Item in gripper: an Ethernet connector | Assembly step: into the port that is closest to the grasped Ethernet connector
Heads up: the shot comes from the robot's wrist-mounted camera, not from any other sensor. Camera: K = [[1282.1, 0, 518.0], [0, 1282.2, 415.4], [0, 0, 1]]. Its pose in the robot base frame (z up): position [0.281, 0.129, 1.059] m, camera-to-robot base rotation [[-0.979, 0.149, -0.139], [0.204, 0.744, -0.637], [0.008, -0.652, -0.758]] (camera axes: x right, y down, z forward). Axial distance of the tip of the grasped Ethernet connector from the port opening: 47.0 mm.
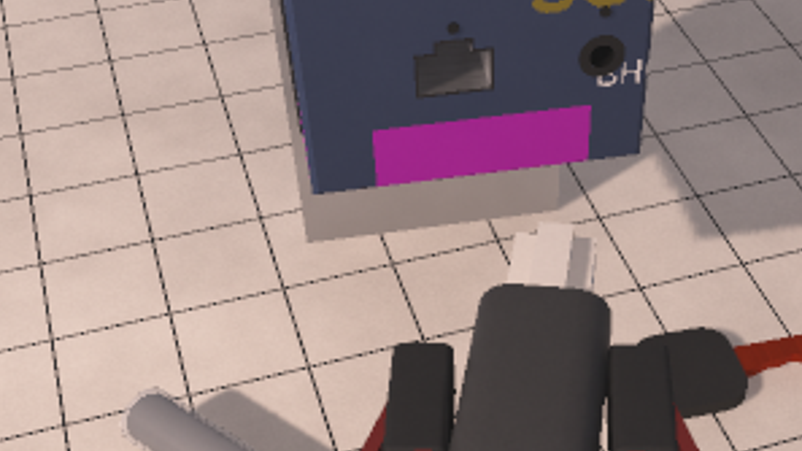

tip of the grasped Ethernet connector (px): (555, 251)
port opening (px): (454, 73)
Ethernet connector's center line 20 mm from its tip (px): (541, 347)
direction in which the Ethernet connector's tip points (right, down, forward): [0.12, -0.73, 0.67]
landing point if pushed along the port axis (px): (493, 67)
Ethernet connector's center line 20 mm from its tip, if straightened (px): (588, 349)
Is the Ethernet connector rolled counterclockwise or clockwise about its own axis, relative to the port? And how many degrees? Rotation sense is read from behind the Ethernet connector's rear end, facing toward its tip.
0°
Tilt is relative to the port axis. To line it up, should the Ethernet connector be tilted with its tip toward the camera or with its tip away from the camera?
Tilt it 7° with its tip toward the camera.
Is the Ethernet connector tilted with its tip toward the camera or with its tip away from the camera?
It's tilted 7° with its tip away from the camera.
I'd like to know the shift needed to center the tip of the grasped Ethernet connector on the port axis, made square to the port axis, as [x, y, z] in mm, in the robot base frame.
[6.8, 0.0, -0.2]
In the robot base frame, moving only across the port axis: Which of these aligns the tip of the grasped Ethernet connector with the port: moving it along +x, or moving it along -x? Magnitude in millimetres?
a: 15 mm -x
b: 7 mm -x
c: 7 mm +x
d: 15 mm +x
c
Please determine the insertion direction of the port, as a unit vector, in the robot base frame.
[0.00, -1.00, 0.00]
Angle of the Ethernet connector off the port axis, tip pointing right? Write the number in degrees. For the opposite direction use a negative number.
17
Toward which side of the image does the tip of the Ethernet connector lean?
Right
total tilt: 19°
